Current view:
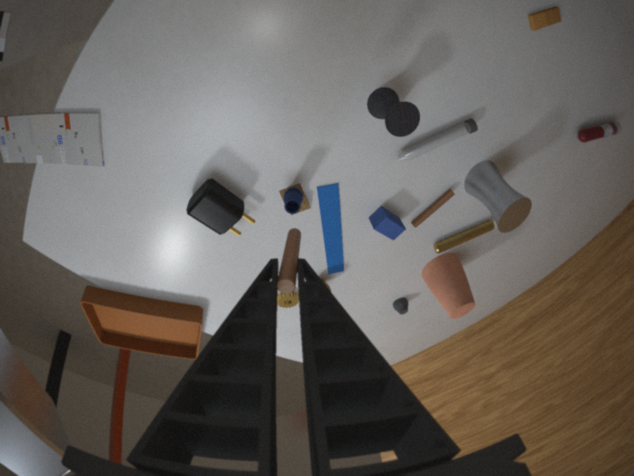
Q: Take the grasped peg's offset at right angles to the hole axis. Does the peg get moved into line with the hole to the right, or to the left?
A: left
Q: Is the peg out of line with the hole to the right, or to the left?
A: right
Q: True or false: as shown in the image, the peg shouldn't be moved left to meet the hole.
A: False
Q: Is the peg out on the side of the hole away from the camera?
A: Yes
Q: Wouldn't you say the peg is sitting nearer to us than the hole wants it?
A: No
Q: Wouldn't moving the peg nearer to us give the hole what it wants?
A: Yes
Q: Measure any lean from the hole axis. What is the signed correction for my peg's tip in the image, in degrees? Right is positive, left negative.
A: -3°
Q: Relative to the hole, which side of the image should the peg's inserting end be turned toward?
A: Left
